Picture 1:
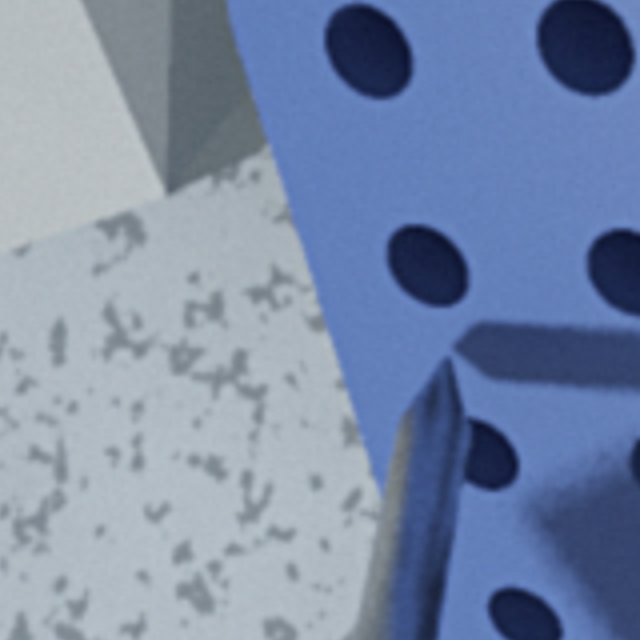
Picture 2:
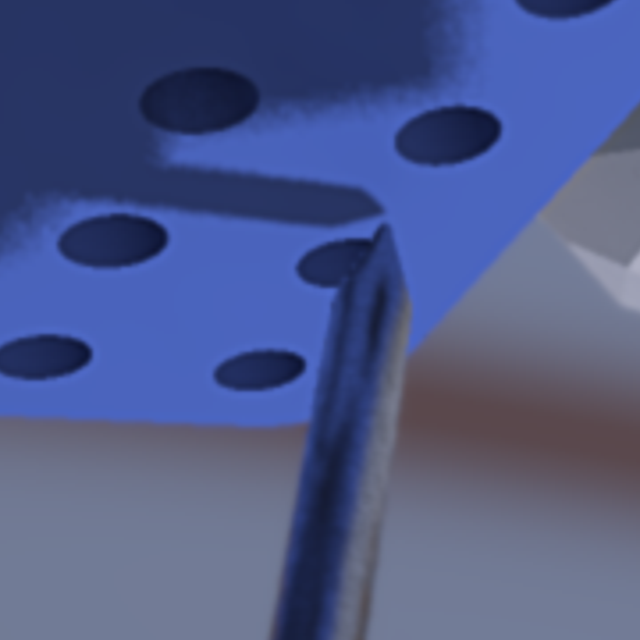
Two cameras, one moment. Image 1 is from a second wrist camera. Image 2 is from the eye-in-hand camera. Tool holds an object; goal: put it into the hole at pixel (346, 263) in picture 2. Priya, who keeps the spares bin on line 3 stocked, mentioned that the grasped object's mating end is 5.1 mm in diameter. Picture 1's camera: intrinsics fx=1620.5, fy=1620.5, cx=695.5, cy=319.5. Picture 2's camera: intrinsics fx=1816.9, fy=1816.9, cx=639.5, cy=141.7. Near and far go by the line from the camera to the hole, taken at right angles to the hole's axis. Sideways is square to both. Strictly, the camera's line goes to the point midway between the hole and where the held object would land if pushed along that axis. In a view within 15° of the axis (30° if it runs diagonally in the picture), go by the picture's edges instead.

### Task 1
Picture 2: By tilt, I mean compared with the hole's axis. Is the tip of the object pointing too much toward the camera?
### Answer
No
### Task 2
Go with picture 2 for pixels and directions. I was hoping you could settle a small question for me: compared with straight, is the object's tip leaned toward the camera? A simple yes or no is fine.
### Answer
No
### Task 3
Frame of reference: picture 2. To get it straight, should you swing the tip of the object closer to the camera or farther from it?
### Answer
closer
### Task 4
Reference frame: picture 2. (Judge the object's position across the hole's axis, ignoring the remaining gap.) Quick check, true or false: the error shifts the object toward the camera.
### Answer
True
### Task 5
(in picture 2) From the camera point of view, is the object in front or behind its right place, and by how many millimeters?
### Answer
In front, 6 mm
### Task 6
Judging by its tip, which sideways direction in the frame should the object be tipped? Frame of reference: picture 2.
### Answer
Left
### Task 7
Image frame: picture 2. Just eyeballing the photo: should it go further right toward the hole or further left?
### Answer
It should go further left.
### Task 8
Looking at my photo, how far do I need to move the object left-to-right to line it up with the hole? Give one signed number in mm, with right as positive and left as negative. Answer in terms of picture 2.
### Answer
-3 mm
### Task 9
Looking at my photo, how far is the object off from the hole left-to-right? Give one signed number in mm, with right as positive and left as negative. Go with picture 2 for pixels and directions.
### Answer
+3 mm
